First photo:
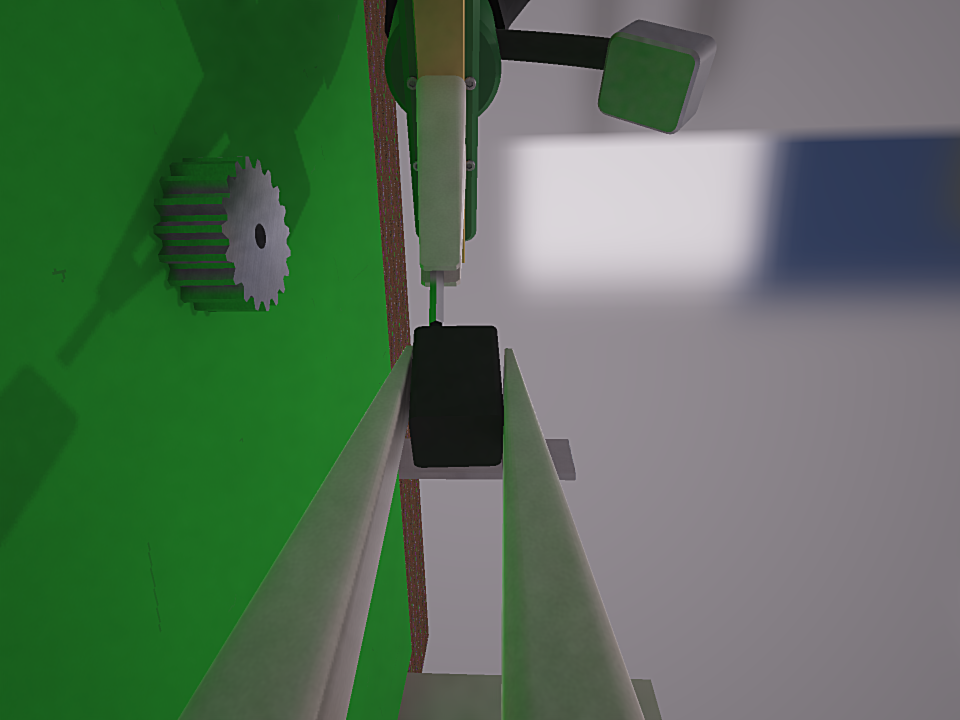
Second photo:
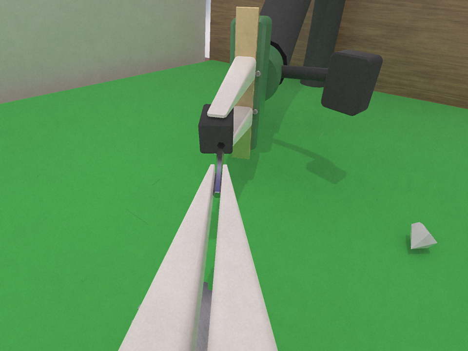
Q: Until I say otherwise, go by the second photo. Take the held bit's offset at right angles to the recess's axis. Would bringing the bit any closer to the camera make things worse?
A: No
